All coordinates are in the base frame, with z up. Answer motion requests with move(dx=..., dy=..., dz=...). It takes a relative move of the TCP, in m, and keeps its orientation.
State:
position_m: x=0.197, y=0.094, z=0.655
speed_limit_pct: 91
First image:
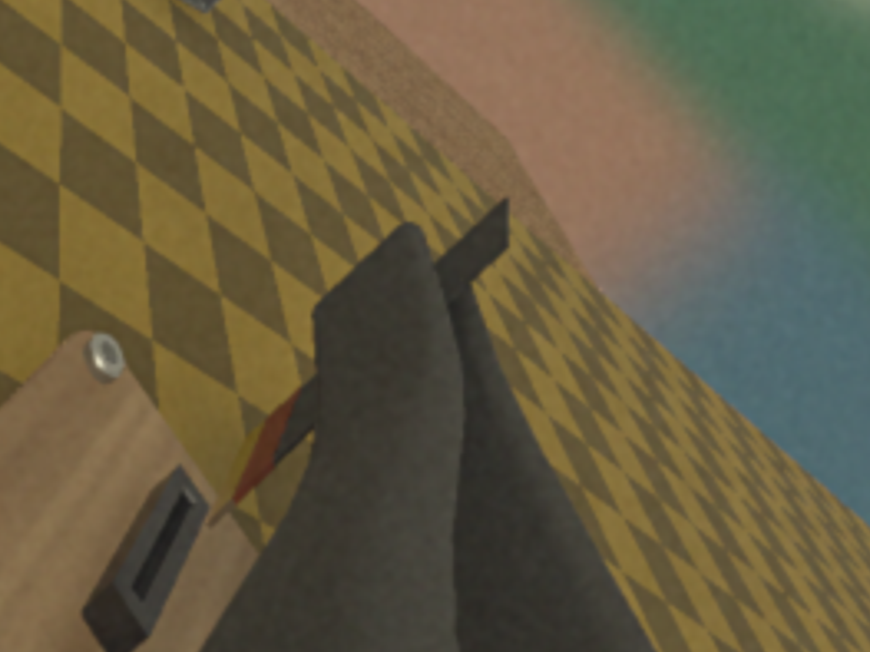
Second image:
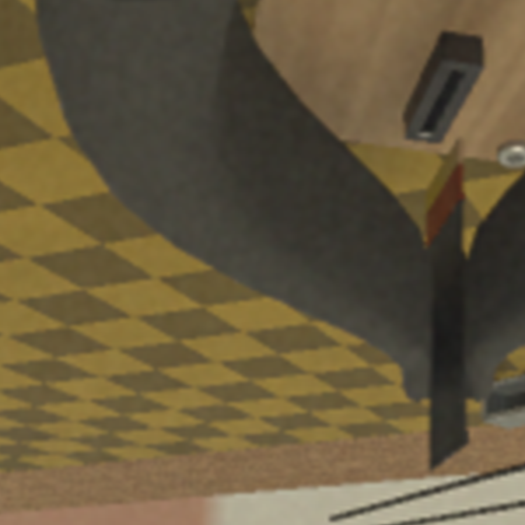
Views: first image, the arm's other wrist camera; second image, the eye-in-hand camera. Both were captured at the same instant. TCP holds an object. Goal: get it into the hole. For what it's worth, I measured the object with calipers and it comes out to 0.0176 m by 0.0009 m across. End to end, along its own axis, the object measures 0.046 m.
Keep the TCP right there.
move(dx=0.000, dy=0.000, dz=0.000)

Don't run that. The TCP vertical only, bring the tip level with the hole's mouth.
move(dx=0.000, dy=0.000, dz=-0.010)
